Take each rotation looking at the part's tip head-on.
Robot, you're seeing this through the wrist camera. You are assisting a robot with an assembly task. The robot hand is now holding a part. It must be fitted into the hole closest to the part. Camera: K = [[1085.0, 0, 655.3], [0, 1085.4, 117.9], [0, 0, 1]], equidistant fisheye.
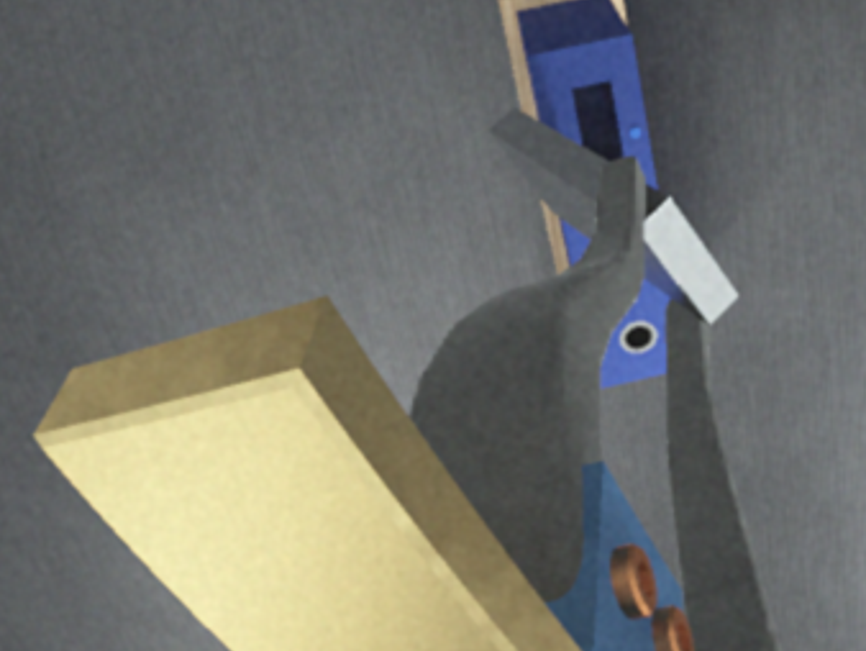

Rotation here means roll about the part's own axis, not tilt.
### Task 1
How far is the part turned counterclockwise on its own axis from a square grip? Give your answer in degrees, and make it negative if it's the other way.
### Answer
-10.3
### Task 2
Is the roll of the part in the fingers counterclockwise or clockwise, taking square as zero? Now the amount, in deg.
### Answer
clockwise, 10.3 deg
